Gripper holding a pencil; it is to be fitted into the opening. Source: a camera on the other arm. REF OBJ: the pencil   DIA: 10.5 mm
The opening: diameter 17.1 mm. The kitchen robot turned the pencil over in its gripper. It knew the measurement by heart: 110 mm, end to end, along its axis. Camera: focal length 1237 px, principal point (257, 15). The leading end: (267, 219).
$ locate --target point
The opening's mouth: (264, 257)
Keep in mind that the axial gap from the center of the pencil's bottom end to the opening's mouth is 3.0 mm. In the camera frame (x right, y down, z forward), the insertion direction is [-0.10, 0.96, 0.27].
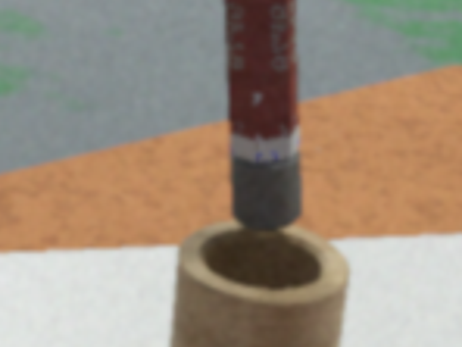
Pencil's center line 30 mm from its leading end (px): (260, 21)
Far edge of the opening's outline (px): (266, 231)
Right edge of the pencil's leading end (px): (296, 219)
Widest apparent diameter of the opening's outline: 120 px
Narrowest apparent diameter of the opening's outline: 55 px
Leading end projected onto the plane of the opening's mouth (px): (265, 238)
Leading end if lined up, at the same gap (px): (266, 238)
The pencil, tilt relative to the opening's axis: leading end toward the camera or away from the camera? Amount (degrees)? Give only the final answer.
Toward, 1°
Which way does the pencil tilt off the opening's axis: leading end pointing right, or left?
Right
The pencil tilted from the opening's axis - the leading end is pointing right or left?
Right
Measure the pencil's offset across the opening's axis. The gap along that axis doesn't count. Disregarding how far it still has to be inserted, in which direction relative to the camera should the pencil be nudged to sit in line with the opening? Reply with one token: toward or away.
toward
